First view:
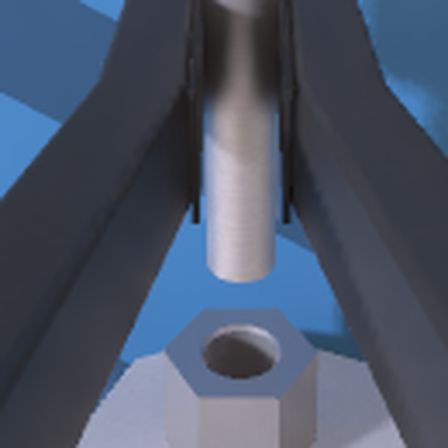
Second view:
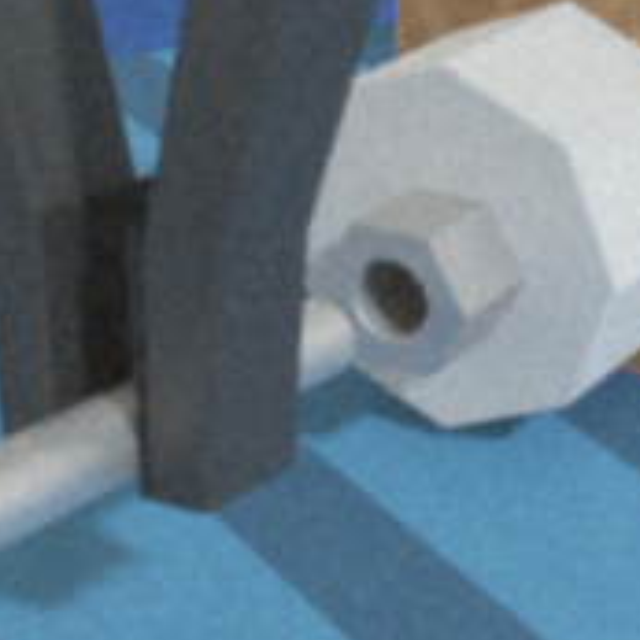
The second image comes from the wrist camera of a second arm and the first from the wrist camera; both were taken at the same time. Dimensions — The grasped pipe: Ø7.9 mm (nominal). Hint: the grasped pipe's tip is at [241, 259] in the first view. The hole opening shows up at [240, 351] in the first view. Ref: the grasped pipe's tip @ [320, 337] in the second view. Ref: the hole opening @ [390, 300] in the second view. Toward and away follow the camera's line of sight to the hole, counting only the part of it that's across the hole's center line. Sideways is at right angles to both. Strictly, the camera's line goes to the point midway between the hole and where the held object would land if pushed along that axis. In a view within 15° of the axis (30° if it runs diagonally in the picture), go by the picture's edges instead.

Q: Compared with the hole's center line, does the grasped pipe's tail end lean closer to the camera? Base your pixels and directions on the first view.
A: yes
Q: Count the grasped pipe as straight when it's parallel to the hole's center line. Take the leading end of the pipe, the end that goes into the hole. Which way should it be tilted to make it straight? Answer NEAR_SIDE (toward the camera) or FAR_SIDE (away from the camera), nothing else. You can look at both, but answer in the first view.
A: NEAR_SIDE
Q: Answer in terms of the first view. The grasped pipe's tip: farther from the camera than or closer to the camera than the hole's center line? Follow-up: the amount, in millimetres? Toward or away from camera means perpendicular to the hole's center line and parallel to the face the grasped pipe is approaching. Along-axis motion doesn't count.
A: closer, 1 mm
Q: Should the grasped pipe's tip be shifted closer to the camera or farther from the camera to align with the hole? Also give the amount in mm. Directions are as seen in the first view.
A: farther, 1 mm
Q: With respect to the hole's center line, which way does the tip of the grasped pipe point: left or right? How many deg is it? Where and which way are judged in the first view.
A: 0°
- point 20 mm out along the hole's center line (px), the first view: [240, 205]
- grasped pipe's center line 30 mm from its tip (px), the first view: [241, 29]
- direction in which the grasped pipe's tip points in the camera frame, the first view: [0.00, 0.90, 0.43]
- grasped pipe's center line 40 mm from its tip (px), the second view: [68, 461]
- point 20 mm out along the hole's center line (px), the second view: [285, 366]
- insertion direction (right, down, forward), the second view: [0.38, -0.43, 0.82]
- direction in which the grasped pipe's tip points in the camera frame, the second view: [0.37, -0.36, 0.85]
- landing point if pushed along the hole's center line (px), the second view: [389, 294]
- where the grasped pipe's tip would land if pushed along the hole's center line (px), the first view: [241, 355]
